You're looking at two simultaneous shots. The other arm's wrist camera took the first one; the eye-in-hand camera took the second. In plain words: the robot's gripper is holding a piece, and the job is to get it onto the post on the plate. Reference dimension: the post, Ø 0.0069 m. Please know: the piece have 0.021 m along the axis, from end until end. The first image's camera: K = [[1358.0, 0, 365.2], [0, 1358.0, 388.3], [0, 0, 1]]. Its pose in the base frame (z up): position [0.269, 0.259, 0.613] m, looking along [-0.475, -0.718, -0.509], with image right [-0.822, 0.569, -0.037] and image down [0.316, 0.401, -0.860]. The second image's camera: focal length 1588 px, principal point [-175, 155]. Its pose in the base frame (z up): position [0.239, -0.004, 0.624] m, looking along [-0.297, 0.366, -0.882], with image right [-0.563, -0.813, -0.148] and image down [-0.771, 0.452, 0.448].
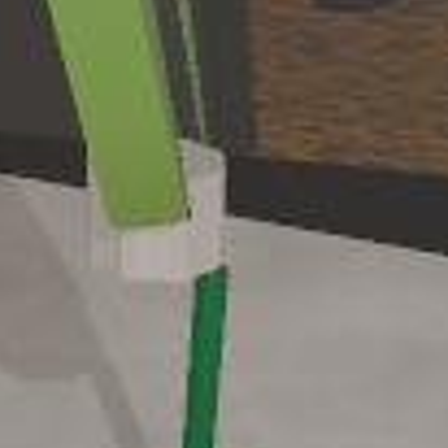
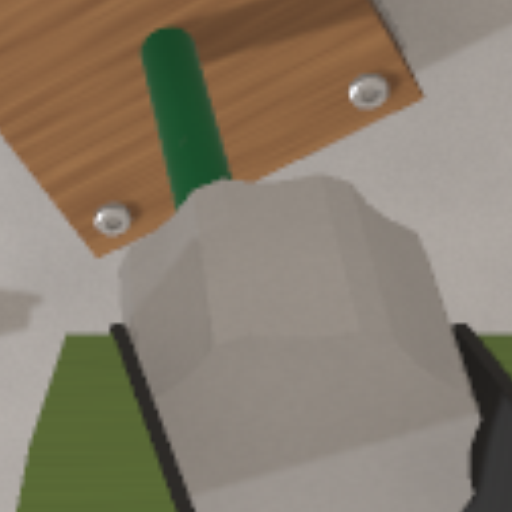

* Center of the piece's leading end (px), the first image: [154, 256]
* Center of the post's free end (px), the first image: [212, 267]
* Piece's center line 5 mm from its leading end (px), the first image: [155, 233]
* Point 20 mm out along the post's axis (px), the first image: [219, 174]
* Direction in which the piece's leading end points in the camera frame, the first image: [-0.09, 0.88, 0.48]
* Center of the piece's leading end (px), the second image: [269, 296]
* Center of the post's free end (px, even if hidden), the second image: [251, 381]
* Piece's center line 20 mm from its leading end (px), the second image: [299, 451]
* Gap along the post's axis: 0.0012 m
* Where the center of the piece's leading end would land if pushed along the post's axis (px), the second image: [267, 287]
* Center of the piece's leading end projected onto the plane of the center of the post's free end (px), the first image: [154, 261]

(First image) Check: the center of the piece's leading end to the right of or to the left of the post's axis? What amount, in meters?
Left, 0.0119 m

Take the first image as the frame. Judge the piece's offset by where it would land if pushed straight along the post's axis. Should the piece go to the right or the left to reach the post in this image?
The right

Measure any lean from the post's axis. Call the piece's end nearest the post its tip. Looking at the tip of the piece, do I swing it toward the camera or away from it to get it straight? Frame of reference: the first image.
Toward

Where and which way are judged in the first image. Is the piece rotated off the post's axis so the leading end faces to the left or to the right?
Right

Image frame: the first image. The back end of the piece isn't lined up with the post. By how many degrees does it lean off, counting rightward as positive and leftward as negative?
-2°

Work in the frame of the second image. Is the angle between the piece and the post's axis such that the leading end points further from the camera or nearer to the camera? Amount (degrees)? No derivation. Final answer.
Further, 3°

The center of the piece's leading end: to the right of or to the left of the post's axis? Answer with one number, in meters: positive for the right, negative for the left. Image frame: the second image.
0.0036
